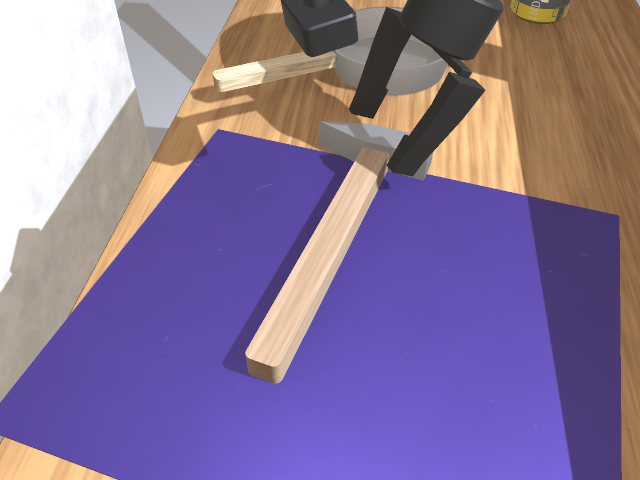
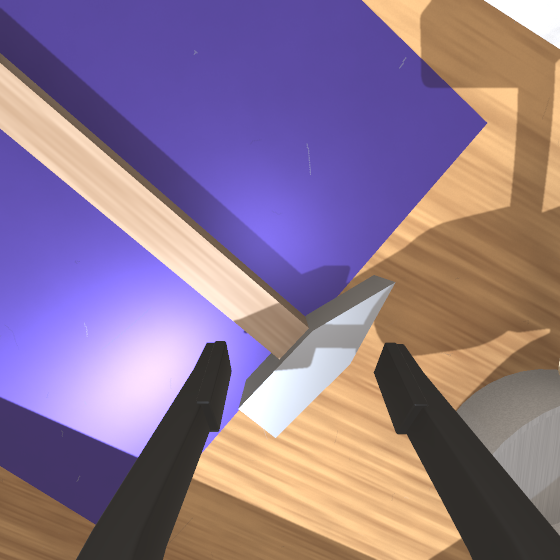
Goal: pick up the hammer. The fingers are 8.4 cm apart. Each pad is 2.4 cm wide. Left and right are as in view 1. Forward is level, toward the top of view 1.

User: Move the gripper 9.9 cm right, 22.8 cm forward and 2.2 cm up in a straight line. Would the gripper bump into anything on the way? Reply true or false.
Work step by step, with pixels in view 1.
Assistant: Path of the gripper's tip: (379, 140) to (451, 10)
Height above the table: 2.8 cm to 5.0 cm
After 1.6 cm, a finger hits the hammer at (417, 153).
Answer: true
